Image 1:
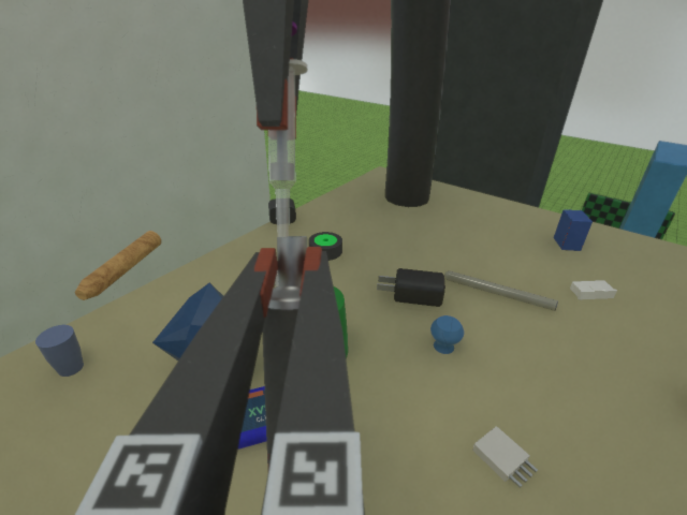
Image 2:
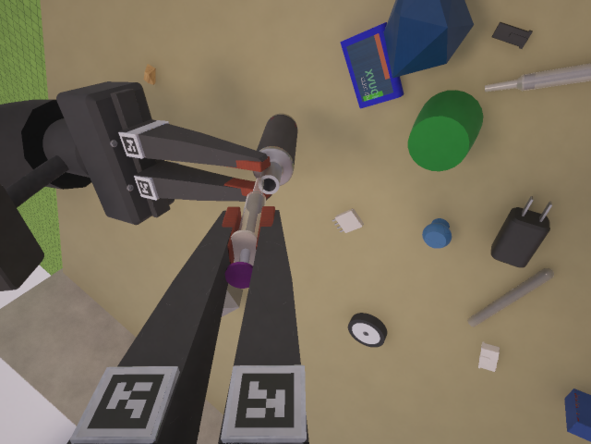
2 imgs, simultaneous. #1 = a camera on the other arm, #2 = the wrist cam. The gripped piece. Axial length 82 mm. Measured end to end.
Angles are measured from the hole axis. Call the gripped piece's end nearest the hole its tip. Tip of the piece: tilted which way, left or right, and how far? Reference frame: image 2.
2° to the left
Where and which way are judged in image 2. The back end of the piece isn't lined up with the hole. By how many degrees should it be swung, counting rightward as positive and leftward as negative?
-2°
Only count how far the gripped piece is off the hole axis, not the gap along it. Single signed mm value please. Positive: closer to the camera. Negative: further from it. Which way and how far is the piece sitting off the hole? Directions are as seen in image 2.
1
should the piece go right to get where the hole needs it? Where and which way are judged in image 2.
yes
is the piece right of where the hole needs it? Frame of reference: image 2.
no
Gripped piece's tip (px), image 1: (283, 237)
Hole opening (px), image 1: (292, 236)
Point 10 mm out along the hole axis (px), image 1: (291, 212)
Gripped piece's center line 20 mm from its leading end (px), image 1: (282, 187)
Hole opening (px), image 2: (268, 184)
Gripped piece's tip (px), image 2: (260, 180)
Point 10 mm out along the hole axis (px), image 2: (266, 192)
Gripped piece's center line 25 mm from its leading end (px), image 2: (255, 202)
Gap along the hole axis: 0 mm
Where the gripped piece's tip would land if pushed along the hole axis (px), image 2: (260, 180)
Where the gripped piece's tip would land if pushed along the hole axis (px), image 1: (283, 237)
